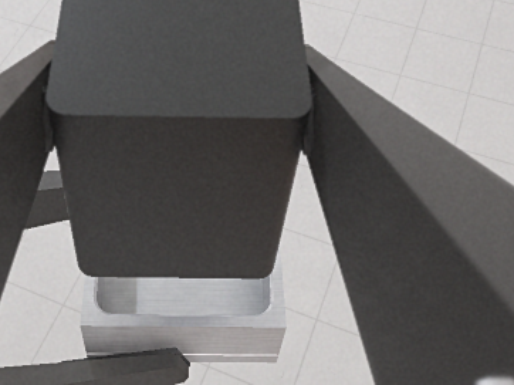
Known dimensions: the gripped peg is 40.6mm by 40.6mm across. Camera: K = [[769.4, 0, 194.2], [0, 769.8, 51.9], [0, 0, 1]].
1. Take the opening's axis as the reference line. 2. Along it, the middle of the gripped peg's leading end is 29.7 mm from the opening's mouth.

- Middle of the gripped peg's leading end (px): [177, 191]
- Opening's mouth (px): [184, 232]
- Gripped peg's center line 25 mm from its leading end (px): [178, 124]
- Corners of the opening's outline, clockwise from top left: [107, 162], [261, 164], [272, 314], [94, 312]
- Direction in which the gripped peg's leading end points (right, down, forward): [-0.03, 0.66, 0.75]
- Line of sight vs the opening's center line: 28.2°
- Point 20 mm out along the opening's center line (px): [185, 191]
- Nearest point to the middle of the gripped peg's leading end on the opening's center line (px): [186, 169]
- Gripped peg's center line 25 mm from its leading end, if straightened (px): [178, 124]
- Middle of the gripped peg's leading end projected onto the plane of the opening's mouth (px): [176, 253]
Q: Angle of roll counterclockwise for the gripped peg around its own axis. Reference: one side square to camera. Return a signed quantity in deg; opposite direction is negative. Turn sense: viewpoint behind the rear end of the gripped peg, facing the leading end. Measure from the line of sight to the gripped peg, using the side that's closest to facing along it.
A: 0.2
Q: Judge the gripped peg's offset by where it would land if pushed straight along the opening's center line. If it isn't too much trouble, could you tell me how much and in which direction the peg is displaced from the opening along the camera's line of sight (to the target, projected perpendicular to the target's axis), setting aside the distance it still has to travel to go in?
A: 5.8 mm toward the camera
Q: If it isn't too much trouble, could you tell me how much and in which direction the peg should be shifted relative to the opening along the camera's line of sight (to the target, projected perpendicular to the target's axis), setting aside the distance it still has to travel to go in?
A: 5.8 mm away from the camera
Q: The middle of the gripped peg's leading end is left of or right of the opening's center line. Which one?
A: Left
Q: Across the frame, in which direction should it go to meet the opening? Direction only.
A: right
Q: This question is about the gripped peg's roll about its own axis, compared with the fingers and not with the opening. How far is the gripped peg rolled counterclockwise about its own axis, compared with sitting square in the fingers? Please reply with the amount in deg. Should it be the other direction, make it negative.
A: 0.0
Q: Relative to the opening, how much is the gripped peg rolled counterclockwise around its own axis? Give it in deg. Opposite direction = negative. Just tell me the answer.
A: 0.0
